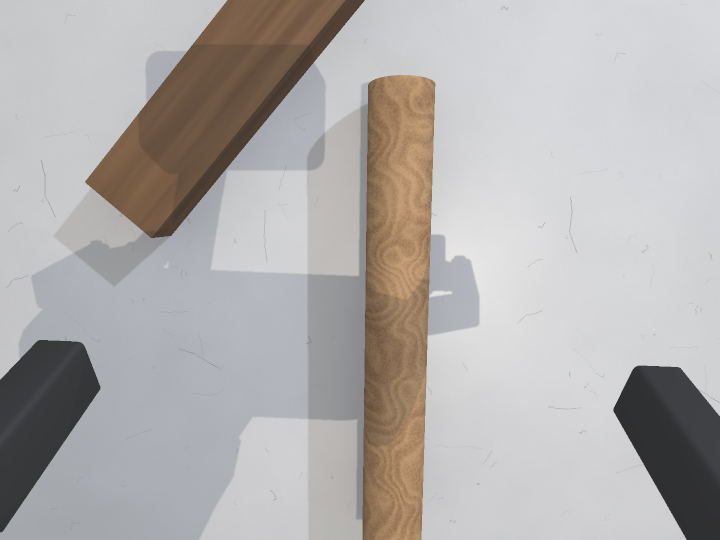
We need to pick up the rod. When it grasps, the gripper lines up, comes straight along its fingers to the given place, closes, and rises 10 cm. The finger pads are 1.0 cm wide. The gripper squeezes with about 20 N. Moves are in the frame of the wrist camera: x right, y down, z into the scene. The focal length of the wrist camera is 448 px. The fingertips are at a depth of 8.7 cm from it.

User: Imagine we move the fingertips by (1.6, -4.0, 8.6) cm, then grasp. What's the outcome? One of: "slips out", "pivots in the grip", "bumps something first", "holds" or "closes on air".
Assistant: closes on air
